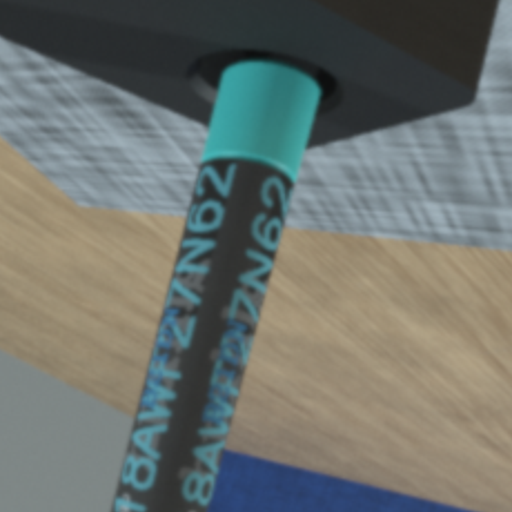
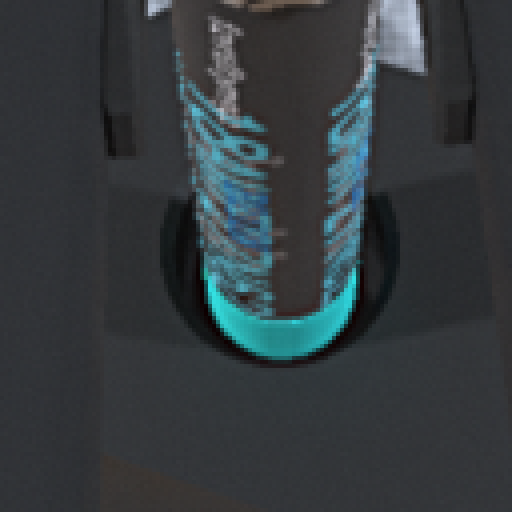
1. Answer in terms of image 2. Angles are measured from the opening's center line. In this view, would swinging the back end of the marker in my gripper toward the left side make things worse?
No
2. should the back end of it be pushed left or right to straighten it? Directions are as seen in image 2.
left
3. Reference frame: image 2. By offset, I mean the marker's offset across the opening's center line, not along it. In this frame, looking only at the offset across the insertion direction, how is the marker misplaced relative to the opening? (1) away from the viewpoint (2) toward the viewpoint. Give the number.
2
